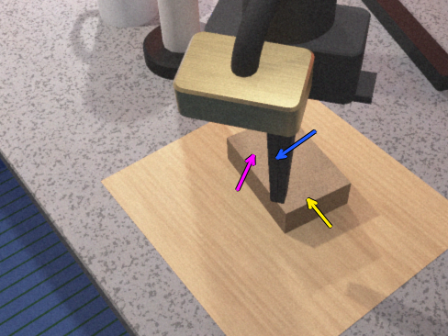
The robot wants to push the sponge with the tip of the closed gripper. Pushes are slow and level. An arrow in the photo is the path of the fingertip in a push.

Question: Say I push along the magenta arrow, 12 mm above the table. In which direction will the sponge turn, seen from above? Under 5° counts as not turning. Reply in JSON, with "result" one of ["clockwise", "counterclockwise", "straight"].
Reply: {"result": "clockwise"}
